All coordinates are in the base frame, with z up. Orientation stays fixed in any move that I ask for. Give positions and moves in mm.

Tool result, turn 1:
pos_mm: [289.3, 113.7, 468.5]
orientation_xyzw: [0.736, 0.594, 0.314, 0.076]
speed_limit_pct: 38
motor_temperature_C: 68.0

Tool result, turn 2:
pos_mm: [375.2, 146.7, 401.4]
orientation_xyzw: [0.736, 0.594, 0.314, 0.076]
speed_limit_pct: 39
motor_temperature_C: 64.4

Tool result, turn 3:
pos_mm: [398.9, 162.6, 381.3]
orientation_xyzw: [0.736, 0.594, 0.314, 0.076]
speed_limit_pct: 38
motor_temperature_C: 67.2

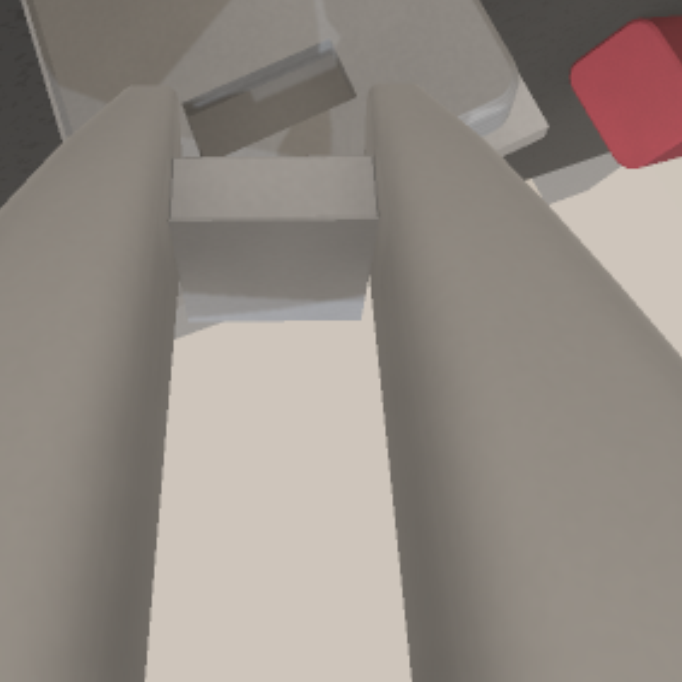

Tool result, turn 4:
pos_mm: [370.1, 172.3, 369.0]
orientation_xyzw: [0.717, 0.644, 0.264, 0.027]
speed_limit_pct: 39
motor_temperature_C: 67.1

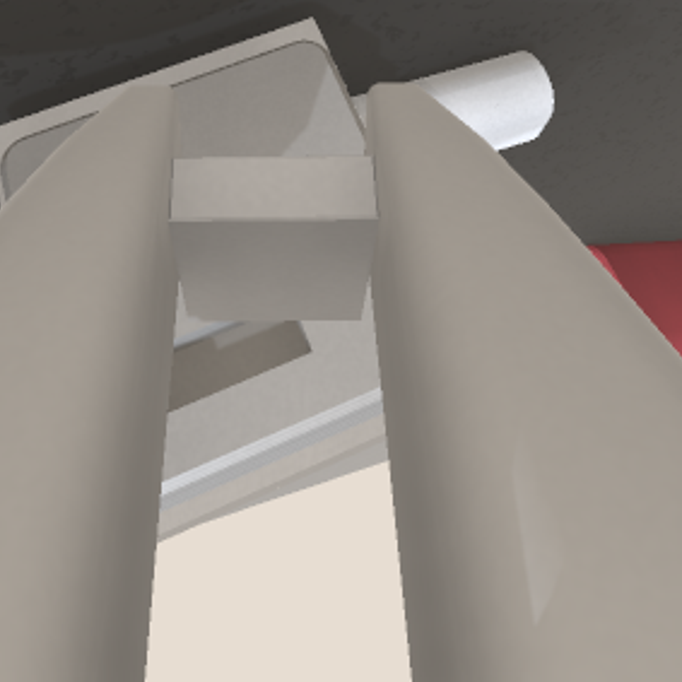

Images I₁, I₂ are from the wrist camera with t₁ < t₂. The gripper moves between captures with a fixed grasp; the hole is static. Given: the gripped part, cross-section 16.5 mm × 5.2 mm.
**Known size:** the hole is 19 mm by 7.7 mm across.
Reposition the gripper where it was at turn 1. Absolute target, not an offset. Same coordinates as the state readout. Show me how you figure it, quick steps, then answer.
Now at [370.1, 172.3, 369.0]
Move by [-80.8, -58.6, 99.5]
x: 370.1 - 80.8 = 289.3
y: 172.3 - 58.6 = 113.7
z: 369.0 + 99.5 = 468.5
Answer: [289.3, 113.7, 468.5]
